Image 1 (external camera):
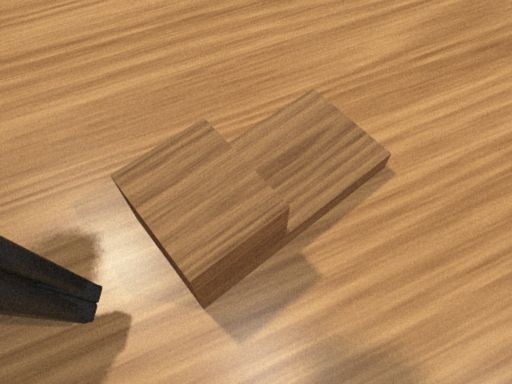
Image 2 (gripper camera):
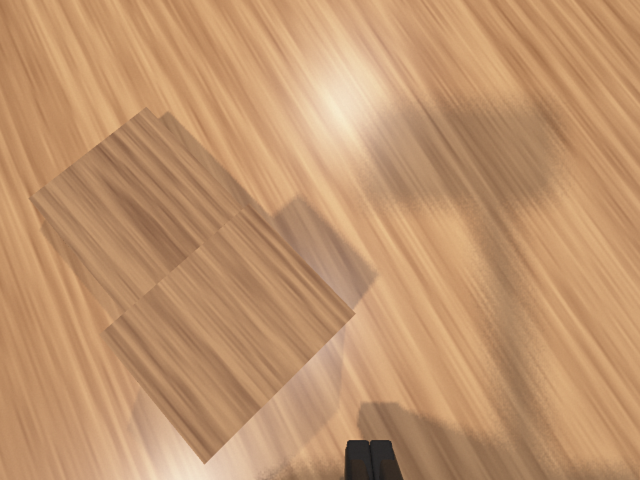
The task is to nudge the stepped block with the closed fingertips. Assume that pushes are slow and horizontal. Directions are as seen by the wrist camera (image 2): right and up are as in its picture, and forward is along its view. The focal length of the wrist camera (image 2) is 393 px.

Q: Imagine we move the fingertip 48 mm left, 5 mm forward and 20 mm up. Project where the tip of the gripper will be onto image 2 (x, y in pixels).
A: (224, 380)

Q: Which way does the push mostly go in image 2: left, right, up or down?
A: left

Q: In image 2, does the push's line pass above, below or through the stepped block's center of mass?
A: Below it

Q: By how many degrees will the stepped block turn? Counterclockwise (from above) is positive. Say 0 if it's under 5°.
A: -13

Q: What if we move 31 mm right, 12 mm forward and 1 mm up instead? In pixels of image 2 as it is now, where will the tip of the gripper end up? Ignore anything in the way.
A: (452, 425)

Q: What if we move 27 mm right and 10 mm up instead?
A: (451, 418)

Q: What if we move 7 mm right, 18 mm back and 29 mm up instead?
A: (400, 378)

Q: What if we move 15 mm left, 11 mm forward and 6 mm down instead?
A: (322, 448)
